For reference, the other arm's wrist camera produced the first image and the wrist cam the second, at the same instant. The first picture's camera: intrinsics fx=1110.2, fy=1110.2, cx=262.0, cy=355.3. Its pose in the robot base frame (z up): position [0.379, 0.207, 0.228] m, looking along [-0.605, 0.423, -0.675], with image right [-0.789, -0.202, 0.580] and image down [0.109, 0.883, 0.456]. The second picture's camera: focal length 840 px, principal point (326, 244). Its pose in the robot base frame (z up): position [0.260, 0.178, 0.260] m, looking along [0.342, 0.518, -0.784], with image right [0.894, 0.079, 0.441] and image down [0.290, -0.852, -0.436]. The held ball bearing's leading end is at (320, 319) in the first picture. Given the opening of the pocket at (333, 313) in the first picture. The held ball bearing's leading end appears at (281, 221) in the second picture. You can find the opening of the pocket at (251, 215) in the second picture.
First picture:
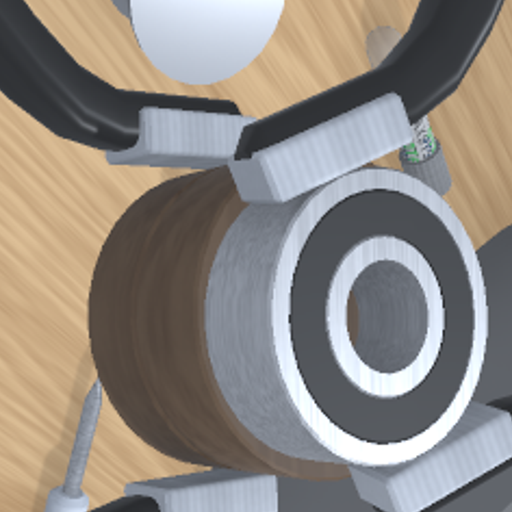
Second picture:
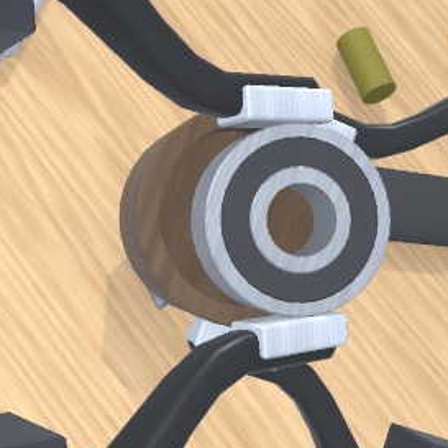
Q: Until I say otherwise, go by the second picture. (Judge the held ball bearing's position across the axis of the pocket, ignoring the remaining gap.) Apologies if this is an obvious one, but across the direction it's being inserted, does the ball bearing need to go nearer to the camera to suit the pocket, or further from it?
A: nearer
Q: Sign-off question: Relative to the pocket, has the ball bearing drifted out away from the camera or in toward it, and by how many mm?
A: Out away from the camera, 4.3 mm
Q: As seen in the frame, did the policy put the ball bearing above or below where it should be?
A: Below
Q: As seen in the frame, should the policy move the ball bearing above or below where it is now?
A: Above
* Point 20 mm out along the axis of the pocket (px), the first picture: (467, 306)
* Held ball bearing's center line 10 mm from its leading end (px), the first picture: (384, 316)
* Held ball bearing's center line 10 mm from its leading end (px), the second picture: (300, 219)
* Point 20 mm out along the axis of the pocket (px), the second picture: (288, 212)
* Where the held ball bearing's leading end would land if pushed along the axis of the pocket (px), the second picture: (276, 221)
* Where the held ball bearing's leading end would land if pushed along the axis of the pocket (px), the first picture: (303, 320)
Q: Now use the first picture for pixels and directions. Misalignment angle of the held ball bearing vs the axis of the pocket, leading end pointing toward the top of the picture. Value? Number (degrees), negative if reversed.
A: 0
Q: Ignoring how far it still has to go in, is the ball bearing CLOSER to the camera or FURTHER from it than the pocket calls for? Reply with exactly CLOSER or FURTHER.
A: CLOSER
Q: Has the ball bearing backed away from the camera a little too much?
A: No
